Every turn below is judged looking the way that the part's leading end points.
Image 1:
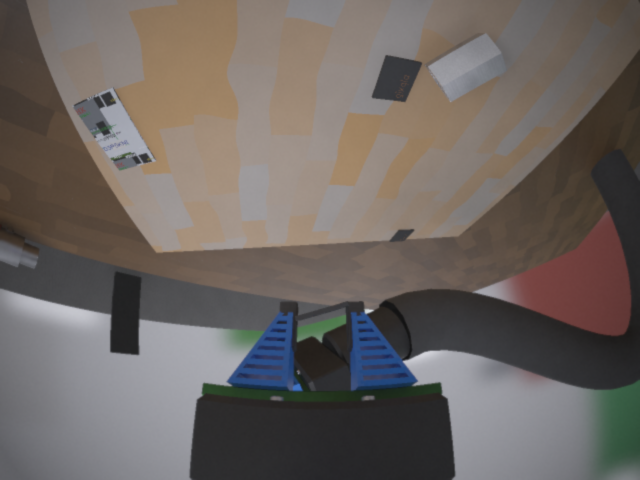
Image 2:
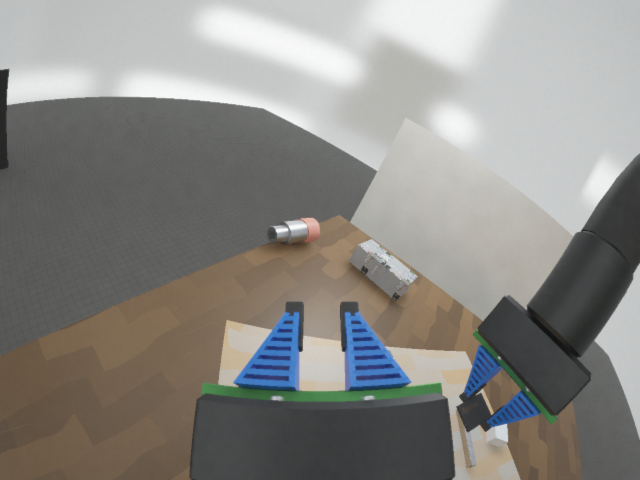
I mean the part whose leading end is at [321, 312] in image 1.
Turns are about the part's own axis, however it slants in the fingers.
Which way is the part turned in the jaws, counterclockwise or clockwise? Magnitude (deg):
counterclockwise, 16 degrees
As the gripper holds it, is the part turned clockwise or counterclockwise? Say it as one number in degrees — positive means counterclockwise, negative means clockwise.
16
